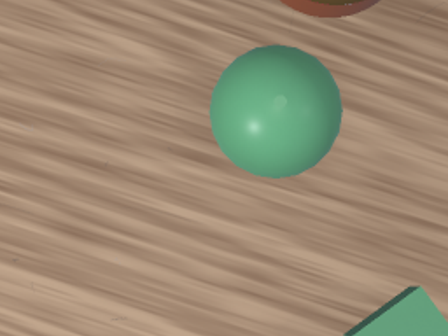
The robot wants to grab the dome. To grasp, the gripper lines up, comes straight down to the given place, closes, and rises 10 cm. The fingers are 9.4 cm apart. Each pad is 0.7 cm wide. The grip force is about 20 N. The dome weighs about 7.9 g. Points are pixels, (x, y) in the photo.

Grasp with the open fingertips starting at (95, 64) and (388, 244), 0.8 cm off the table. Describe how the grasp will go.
It slips out as the fingers close.
